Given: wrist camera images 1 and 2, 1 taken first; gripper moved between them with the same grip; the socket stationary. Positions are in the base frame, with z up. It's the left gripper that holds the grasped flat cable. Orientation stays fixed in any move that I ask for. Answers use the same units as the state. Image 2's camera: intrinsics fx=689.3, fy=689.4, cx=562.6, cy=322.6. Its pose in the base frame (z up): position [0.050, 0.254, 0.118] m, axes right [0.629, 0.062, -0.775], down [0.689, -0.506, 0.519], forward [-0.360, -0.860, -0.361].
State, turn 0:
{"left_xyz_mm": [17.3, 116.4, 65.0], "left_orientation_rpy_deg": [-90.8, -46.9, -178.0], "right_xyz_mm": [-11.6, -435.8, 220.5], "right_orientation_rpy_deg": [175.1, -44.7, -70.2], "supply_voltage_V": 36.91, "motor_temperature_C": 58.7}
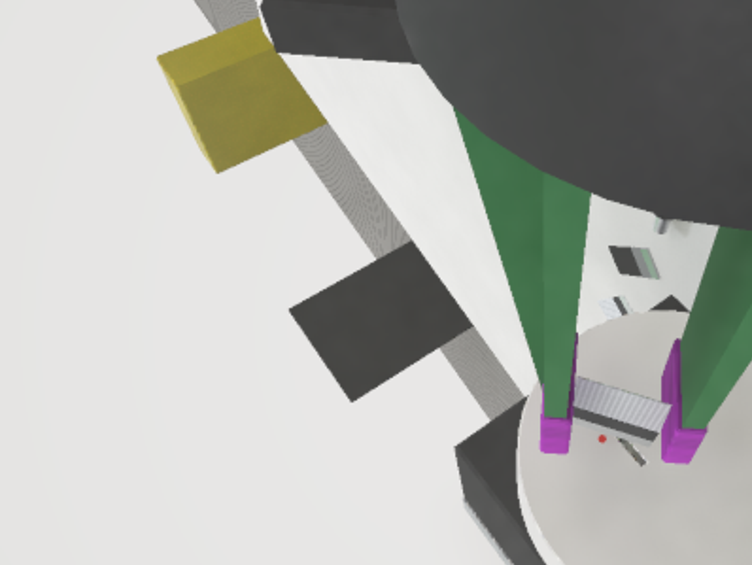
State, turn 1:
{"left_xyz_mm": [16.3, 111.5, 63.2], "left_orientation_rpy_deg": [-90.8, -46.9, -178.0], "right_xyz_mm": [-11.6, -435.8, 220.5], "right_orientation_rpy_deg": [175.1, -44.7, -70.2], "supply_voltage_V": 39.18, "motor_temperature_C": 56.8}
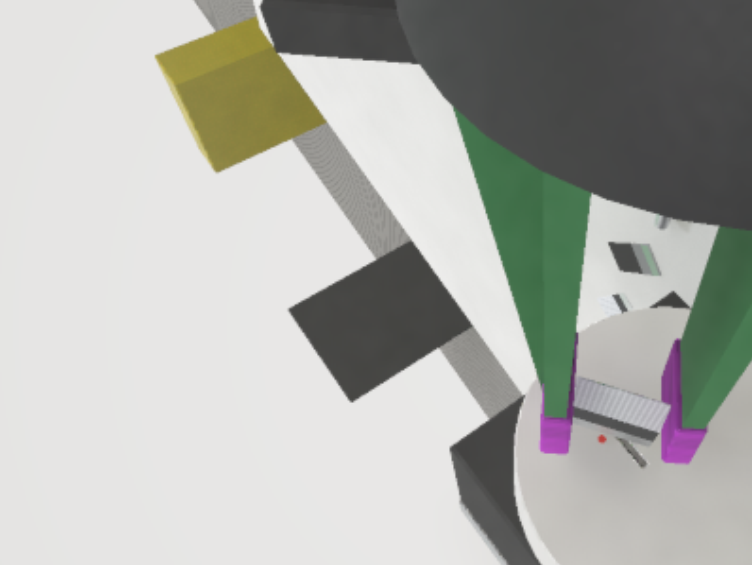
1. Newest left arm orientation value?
[-90.8, -46.9, -178.0]
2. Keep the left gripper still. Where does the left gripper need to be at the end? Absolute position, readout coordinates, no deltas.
[16.3, 111.5, 63.2]
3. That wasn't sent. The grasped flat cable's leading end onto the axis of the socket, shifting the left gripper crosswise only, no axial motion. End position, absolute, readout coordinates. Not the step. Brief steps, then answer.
Now at [16.3, 111.5, 63.2]
Move by [0.0, 0.0, -2.8]
x: 16.3 + 0.0 = 16.3
y: 111.5 + 0.0 = 111.5
z: 63.2 - 2.8 = 60.4
Answer: [16.3, 111.5, 60.4]
